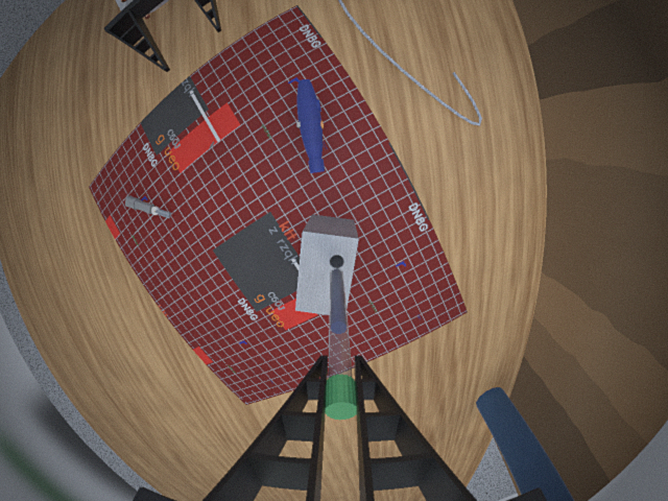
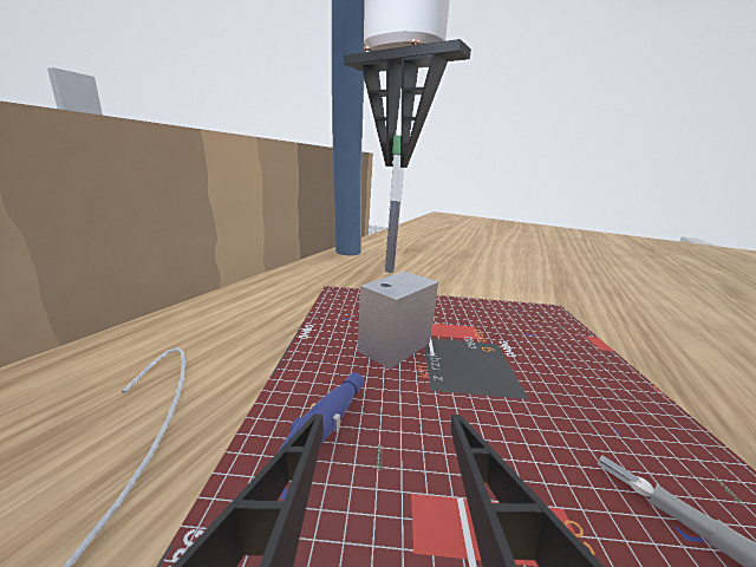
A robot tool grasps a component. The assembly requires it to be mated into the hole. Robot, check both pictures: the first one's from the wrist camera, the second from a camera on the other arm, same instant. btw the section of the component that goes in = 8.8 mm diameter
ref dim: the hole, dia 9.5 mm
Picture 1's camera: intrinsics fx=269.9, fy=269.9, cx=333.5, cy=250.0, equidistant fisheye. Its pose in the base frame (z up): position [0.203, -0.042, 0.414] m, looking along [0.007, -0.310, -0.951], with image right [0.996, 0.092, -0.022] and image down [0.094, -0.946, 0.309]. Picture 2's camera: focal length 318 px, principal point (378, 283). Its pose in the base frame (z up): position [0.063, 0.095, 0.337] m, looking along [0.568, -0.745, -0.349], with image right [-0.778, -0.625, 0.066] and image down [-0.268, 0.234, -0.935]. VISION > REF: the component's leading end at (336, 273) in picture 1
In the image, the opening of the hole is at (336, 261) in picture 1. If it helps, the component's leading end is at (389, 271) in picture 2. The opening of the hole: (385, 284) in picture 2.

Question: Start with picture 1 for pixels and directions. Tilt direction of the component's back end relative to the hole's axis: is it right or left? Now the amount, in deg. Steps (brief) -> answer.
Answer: Leading end at (336, 273)
50 mm back along its center line: (338, 319)
If it were straight, that would be at (335, 313)
The difference has a component of 3.3 px right
At about 2.09 px/mm, that's 3.3 / 2.09 = 1.6 mm
Its back end leans asin(1.6 / 50) = 2° that way, so its leading end points left
So: right, 2°
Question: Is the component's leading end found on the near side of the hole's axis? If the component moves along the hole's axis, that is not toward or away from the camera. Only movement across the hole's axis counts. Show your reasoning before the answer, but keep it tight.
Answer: Picture 1: leading end at (336, 273), hole at (336, 261)
Picture 2: leading end at (389, 271), hole at (385, 284)
Let g be the gap along the axis, d the offset away from picture 1's camera, and s the offset to the right in picture 1
s ≈ 0.1 mm
In picture 1 it looks 7.2 mm out along the axis: 0.35 g + 0.94 d = 7.2
In picture 2 it looks 10.9 mm out along the axis: 0.94 g + 0.3 d + 0.19 s = 10.9
Solving: g = 10.4 mm, d = 3.8 mm
So: no
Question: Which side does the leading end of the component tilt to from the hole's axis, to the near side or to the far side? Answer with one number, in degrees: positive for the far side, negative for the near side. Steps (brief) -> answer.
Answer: Leading end at (336, 273)
50 mm back along its center line: (338, 319)
If it were straight, that would be at (335, 313)
The difference has a component of 5.3 px to the far side
At about 1.76 px/mm, that's 5.3 / 1.76 = 3.0 mm
Its back end leans asin(3.0 / 50) = 3° that way, so its leading end points to the near side
So: -3
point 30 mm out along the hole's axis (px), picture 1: (336, 280)
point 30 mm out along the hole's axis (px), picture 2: (388, 249)
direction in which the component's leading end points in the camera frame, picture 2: [-0.08, 0.96, 0.29]
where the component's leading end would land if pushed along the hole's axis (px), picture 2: (388, 283)
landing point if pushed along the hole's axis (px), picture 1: (336, 267)
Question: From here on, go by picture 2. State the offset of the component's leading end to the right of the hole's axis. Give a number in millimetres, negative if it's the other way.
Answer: 1.9
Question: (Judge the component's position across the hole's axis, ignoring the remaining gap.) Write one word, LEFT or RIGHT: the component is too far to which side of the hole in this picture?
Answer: RIGHT
